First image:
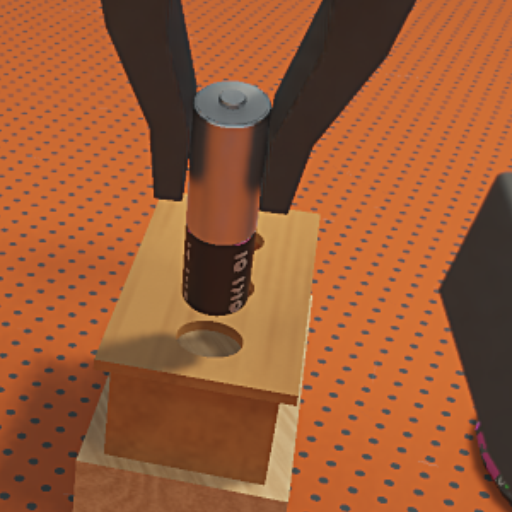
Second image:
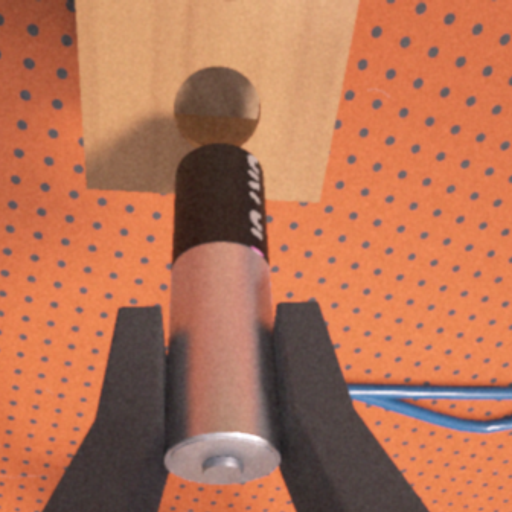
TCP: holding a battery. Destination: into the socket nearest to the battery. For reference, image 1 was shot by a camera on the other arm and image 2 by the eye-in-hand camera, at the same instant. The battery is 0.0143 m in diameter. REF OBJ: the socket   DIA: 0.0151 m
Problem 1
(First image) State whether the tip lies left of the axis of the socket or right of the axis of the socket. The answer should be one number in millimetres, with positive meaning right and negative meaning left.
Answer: 0
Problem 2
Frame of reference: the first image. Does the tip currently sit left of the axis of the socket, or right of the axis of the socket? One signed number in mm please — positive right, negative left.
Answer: 0
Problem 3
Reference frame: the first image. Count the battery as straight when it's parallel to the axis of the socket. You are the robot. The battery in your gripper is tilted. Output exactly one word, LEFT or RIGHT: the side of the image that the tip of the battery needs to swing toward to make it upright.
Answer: LEFT
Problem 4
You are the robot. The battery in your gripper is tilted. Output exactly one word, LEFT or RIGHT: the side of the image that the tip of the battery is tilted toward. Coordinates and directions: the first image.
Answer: RIGHT
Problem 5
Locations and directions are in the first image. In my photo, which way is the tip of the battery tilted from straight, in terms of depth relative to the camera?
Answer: Away from the camera
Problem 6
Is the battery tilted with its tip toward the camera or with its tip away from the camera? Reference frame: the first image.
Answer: It's tilted 15° with its tip away from the camera.
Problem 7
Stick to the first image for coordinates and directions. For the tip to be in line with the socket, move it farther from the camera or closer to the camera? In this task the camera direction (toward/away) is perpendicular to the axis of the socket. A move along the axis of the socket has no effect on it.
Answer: Farther
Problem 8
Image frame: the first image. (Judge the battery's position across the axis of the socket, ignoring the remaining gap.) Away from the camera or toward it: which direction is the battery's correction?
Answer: Away from the camera.
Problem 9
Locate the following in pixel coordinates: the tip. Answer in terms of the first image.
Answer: [215, 293]
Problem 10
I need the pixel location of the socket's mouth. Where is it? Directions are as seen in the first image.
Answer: [209, 338]
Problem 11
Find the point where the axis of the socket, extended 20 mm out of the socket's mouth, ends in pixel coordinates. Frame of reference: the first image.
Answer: [220, 261]
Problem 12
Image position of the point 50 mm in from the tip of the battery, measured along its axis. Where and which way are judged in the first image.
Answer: [232, 102]
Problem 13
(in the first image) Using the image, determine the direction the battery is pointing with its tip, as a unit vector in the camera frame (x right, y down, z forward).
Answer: [0.03, 0.70, 0.72]
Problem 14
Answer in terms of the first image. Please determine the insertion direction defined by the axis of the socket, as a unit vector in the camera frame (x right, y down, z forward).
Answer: [-0.05, 0.86, 0.52]
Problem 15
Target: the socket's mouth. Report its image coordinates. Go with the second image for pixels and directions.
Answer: [217, 111]
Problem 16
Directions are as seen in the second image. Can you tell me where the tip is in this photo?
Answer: [219, 178]
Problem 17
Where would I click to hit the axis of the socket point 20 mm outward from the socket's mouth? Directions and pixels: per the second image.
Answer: [222, 162]
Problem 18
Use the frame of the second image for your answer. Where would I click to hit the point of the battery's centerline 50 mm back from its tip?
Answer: [222, 463]
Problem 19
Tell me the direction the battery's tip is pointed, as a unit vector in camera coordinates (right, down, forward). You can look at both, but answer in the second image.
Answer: [-0.02, -0.84, 0.55]
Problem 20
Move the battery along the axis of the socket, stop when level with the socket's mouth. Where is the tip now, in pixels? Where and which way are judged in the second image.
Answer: [215, 140]
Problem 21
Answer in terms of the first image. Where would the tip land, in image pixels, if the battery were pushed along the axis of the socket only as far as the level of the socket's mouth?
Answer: [207, 350]
